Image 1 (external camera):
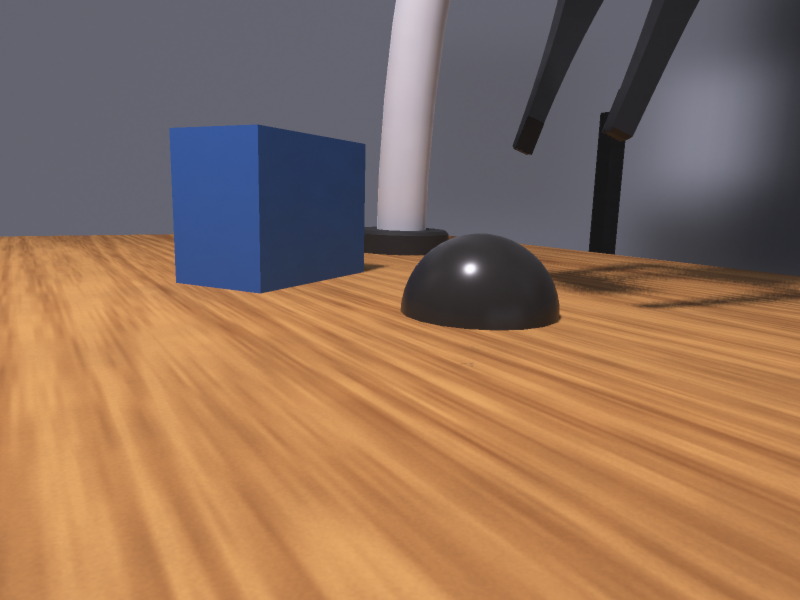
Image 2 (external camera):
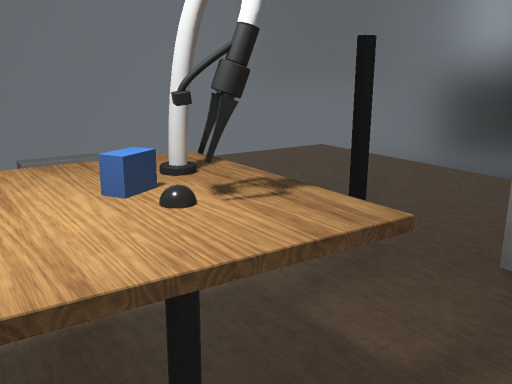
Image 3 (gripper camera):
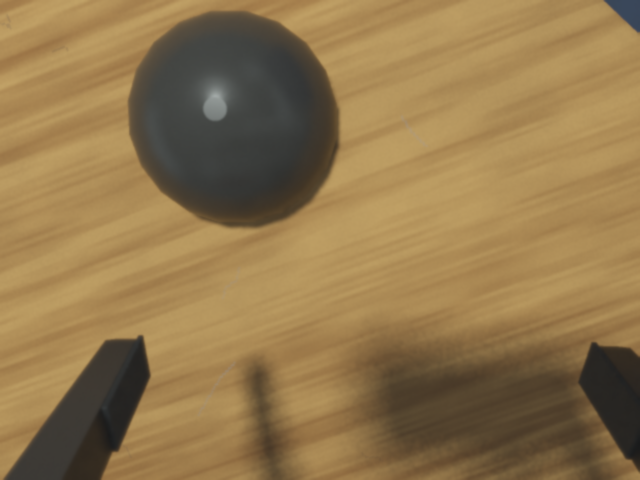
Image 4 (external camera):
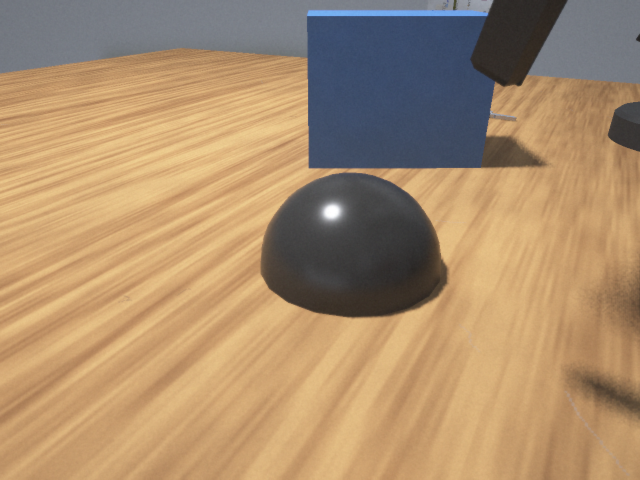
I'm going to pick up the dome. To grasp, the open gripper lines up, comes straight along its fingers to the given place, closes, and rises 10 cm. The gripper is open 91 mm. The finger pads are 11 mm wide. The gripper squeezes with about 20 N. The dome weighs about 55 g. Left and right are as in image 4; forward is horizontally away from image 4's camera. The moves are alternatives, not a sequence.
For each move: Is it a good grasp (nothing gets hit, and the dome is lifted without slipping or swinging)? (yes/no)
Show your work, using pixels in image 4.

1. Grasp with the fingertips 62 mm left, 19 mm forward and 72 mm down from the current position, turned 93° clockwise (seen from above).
Open fingertips: [295, 207] and [450, 300]
Their height above the table: 7 mm
Way in: clear.
The fingers overlap it by 31 mm from their tips.
Width at the pads: 69 mm
Once gripped, the pads press on it about 10° from head-on.
Weight: about 55 g
Center of mass: [350, 232]
The pads can hold that.
Answer: yes

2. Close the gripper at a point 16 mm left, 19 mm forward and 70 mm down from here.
Open fingertips: [398, 279] and [536, 208]
Their height above the table: 9 mm
Way in: a finger hits the dome at [396, 251].
Answer: no

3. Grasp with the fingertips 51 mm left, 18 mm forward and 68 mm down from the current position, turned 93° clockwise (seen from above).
Open fingertips: [319, 200] and [488, 291]
Their height above the table: 11 mm
Way in: clear.
The fingers overlap it by 28 mm from their tips.
Width at the pads: 64 mm
Once gripped, the pads press on it about 20° from head-on.
Weight: about 55 g
Center of mass: [350, 232]
The pads can hold that.
Answer: yes
